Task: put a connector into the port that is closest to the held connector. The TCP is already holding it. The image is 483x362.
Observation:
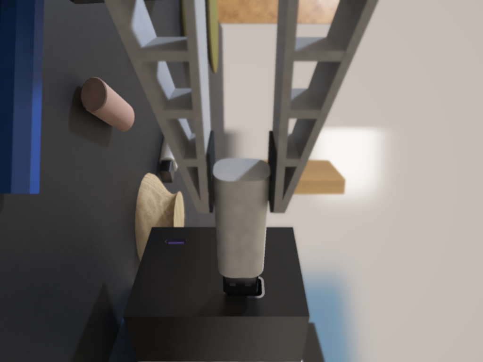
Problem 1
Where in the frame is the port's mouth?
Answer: (244, 286)
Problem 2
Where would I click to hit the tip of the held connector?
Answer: (240, 284)
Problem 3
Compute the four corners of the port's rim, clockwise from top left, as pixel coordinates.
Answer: (226, 278), (261, 278), (262, 296), (226, 296)
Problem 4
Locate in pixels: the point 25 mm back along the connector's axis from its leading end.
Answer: (240, 235)
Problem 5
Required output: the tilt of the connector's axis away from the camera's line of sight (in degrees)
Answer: 37
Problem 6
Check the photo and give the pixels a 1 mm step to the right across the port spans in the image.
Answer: 2.7
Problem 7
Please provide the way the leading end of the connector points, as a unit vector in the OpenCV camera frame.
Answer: [-0.01, 0.81, 0.59]
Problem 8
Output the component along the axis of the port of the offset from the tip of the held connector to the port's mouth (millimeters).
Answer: 2.3
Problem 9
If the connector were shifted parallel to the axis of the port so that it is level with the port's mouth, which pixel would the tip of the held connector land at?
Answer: (240, 288)
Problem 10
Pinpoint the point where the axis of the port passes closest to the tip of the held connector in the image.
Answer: (244, 282)
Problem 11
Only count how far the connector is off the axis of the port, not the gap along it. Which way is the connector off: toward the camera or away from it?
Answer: Toward the camera, 0.9 mm.
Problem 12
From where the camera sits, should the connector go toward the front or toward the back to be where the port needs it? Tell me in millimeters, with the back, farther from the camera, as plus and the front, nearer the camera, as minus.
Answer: +0.9 mm
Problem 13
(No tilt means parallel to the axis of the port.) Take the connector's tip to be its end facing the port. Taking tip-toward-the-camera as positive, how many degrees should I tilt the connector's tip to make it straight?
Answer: 2 degrees
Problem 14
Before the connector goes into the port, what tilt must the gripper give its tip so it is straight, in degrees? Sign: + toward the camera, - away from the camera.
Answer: +2°
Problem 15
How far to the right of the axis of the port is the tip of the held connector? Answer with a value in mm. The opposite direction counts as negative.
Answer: -1.4
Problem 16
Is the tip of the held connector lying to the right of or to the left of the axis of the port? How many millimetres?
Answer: 1.4 mm left
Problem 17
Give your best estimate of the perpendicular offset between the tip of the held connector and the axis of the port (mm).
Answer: 1.6
